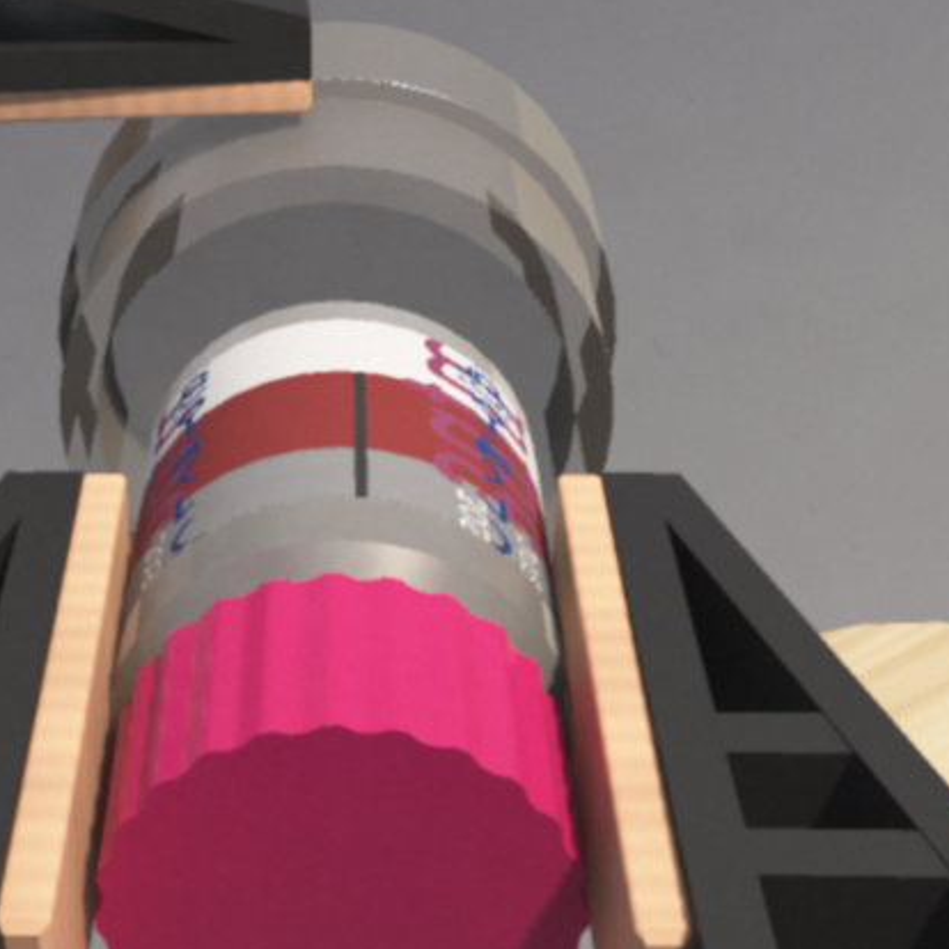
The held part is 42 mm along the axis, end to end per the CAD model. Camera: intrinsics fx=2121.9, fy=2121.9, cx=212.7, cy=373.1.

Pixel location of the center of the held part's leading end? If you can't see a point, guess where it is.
[340, 456]

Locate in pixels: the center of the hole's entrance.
[334, 420]

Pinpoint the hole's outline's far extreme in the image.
[332, 615]

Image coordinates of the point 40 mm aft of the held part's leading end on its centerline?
[340, 885]

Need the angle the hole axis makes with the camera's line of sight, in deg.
30 degrees

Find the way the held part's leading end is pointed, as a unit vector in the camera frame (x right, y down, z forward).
[0.05, -0.48, 0.87]

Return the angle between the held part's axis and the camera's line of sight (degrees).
31 degrees

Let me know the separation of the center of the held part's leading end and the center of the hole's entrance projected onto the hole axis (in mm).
12.3 mm

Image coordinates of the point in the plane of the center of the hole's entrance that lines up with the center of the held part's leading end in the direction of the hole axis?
[340, 365]

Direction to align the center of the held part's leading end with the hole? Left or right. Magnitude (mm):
left, 0.4 mm

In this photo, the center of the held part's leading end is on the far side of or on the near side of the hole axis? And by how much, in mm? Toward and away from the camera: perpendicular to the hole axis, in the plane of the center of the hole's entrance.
near side, 4.5 mm

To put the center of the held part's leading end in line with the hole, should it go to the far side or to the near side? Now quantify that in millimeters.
far side, 4.5 mm

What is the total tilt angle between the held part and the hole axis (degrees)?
0 degrees
